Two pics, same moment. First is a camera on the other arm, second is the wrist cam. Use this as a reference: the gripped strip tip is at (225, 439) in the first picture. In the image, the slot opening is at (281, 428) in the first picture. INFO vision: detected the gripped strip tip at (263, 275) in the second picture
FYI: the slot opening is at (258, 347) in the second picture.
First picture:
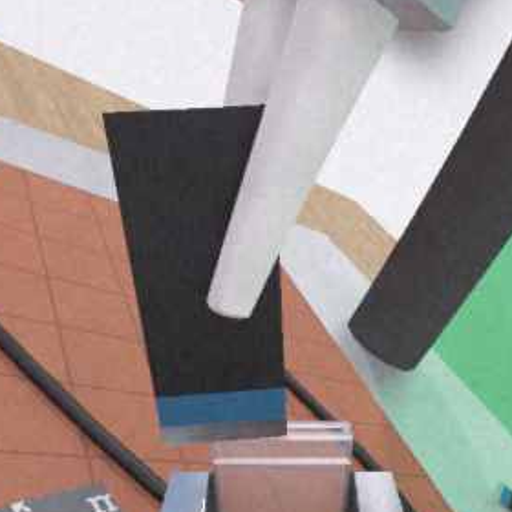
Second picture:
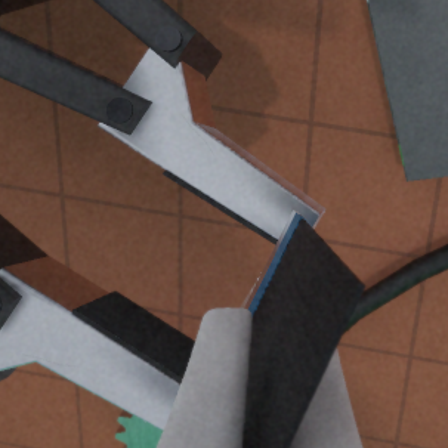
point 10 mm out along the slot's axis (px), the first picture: (281, 384)
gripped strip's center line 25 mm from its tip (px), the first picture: (211, 309)
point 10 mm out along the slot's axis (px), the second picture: (256, 368)
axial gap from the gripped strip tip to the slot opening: 1.7 mm
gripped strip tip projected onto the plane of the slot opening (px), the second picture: (263, 273)
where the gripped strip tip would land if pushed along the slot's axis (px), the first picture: (226, 446)
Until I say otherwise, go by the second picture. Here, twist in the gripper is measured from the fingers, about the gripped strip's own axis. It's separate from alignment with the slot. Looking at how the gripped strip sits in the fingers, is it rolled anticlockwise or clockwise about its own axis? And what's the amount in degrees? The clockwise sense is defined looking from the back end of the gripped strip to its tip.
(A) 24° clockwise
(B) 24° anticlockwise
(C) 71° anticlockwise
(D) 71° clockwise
A
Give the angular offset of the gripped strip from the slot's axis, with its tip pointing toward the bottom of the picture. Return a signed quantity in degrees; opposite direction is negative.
0
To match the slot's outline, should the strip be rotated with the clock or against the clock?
with
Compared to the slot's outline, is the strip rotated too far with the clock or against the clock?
against
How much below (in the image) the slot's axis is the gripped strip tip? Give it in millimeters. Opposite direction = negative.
-11.5
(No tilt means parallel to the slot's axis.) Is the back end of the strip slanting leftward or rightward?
It slants rightward.
